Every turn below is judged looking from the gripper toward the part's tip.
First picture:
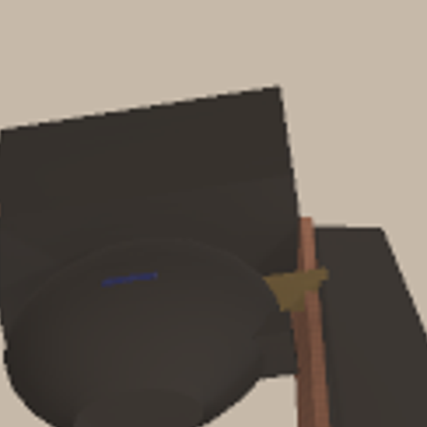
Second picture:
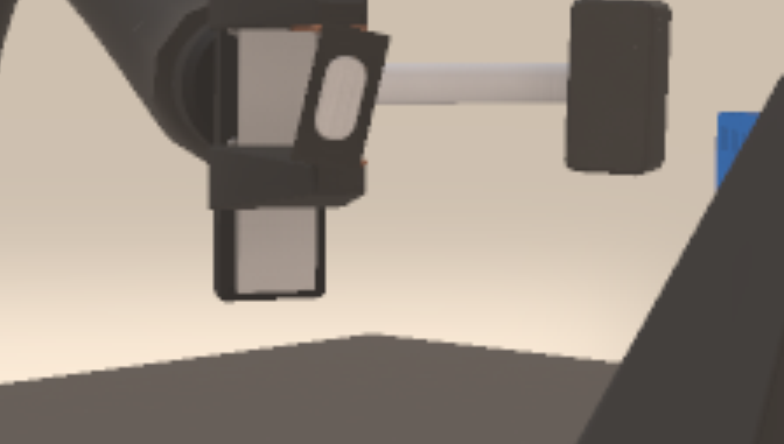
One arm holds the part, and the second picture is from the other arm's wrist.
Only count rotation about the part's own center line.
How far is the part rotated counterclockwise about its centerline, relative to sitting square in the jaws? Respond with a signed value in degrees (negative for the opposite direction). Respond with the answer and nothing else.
12
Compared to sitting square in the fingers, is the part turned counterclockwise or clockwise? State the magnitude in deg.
Counterclockwise, 12 deg
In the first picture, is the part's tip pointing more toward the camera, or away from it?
Away
